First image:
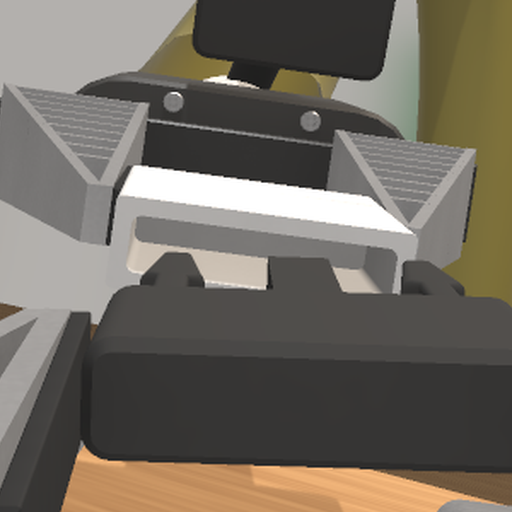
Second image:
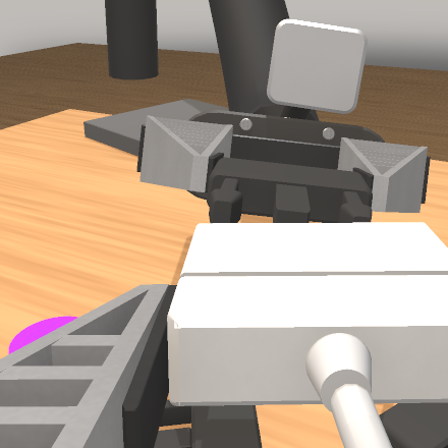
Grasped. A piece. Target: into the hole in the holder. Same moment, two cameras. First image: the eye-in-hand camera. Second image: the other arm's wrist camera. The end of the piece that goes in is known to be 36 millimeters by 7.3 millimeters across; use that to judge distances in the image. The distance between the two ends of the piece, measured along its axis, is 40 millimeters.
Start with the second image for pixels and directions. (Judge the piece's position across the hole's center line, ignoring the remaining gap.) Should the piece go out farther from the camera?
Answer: Yes
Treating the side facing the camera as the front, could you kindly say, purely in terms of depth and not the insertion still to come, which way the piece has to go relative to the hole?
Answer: Toward the back
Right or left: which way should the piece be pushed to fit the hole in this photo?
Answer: It should be pushed to the right.
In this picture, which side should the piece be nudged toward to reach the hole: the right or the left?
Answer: It should be nudged toward the right.
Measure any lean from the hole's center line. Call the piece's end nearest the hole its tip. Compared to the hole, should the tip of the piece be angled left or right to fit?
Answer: Right.
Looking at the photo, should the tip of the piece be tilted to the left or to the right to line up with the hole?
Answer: To the right.
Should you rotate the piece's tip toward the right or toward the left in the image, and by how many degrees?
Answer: Toward the right, 2°
